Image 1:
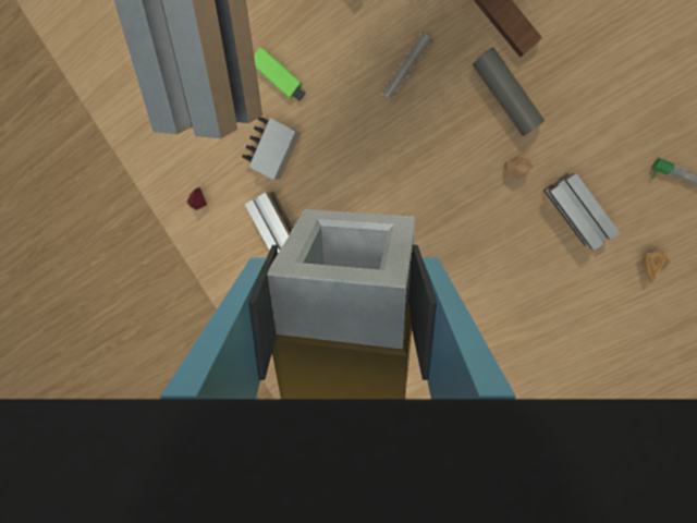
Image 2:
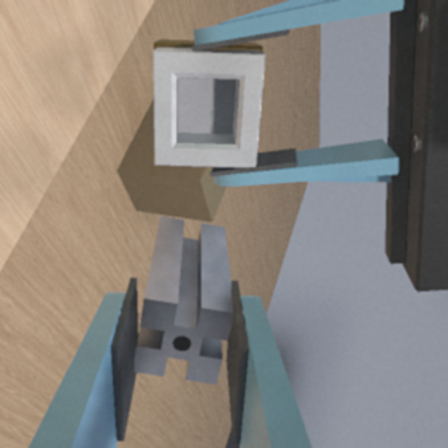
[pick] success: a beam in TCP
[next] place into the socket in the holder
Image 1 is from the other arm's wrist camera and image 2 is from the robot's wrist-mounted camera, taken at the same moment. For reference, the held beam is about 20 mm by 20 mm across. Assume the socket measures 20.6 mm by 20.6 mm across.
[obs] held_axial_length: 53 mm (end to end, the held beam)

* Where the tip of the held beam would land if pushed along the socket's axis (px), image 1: (232, 223)
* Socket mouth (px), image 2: (207, 112)
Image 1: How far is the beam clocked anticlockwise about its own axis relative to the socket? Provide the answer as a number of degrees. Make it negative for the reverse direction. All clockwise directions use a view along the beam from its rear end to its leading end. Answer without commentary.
-9
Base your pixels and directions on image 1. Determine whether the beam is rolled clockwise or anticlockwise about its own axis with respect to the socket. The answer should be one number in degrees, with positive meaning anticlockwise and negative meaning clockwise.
-9
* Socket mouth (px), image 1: (347, 242)
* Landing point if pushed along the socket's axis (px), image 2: (189, 218)
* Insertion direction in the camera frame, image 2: [0.00, -0.50, 0.86]
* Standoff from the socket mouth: 30.2 mm
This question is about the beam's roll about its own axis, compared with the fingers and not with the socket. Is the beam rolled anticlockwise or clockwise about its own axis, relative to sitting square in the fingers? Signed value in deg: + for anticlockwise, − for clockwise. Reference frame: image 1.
-9
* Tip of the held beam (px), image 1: (210, 123)
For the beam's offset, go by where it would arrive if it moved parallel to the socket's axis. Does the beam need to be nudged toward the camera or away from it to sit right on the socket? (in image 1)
Toward it
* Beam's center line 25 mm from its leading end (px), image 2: (185, 287)
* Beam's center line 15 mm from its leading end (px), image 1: (196, 61)
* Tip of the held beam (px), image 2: (187, 251)
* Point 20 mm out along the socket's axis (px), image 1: (345, 174)
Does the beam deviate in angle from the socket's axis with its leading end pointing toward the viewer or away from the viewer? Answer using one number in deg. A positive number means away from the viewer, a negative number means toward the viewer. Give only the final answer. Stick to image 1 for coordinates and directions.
0
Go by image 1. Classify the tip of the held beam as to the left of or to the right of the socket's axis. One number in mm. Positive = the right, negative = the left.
-32.3
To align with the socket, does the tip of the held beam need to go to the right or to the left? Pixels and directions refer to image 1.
Right
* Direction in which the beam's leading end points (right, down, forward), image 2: [0.00, -0.50, 0.86]
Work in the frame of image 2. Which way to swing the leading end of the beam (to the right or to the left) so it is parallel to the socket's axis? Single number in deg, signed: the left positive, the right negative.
0
